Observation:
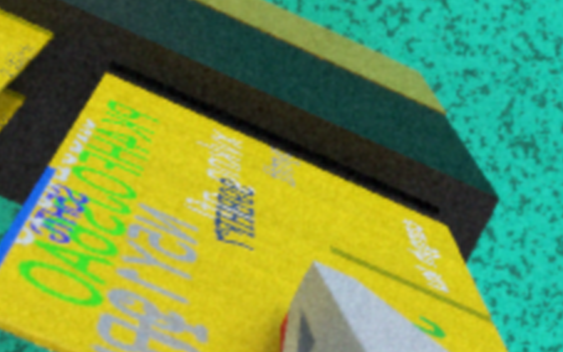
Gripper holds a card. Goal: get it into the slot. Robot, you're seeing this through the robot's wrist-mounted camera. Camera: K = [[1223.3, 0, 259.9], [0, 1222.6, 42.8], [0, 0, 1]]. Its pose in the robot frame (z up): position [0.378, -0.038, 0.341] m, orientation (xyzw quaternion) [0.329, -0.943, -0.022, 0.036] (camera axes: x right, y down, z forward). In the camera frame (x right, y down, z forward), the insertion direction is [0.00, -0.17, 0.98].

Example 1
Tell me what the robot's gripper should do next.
It's lined up and straight, so guide it straight in.

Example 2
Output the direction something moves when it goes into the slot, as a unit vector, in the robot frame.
[0.03, -0.12, -0.99]

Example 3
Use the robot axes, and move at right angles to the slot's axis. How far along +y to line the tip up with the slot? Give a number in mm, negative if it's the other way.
-0.1

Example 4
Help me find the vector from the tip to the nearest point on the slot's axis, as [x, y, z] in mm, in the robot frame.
[0.1, -0.1, 0.0]

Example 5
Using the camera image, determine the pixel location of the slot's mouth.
(276, 138)

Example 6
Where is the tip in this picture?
(277, 152)

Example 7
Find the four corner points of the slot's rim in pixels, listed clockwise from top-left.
(118, 62), (434, 205), (431, 212), (114, 70)

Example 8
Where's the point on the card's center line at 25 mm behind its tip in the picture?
(280, 205)

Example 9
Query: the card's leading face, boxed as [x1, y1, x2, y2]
[112, 76, 438, 227]

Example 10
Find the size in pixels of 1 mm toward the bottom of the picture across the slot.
6.5

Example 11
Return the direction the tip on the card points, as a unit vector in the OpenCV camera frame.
[0.00, -0.17, 0.99]

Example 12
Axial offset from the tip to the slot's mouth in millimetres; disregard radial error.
Unclear from nearly end-on: probably 0 to 13 mm. A side view would settle it.

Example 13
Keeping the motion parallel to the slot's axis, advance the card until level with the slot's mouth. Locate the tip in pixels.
(276, 139)

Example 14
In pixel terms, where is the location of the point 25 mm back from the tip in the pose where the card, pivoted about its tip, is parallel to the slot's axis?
(280, 205)
